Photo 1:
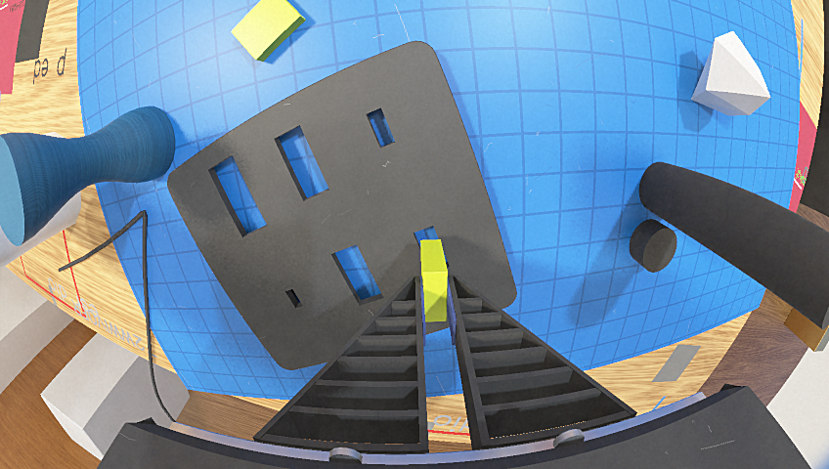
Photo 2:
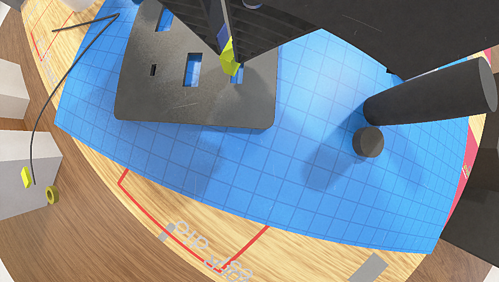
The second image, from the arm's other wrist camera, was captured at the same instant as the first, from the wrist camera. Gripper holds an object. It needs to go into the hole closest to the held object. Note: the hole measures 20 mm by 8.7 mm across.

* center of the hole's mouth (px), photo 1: (431, 250)
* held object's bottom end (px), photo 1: (430, 262)
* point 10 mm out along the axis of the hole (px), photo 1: (433, 261)
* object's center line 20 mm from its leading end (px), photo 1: (434, 290)
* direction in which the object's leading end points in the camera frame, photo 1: [-0.01, -0.38, 0.93]
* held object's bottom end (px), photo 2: (235, 62)
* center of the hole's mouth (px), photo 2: (237, 70)
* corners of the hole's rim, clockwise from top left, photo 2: (232, 58), (244, 58), (242, 83), (230, 83)
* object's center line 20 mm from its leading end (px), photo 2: (232, 49)
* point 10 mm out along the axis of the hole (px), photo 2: (236, 65)
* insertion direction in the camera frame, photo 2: [0.00, 0.00, 1.00]
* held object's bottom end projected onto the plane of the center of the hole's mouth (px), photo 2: (236, 69)
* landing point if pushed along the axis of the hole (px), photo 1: (429, 248)
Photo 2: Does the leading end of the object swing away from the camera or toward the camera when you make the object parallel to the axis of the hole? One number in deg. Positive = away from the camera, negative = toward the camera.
0
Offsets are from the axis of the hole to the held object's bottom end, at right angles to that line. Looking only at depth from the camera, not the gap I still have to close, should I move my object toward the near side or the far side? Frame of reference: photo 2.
Toward the near side.
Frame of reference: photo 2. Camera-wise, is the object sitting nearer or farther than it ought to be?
farther
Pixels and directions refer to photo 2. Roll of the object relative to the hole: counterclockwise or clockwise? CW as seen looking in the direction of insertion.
clockwise
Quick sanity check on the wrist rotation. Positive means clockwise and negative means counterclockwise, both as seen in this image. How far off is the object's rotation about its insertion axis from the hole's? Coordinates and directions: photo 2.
20°
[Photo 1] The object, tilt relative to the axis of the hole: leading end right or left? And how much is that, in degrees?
0 deg
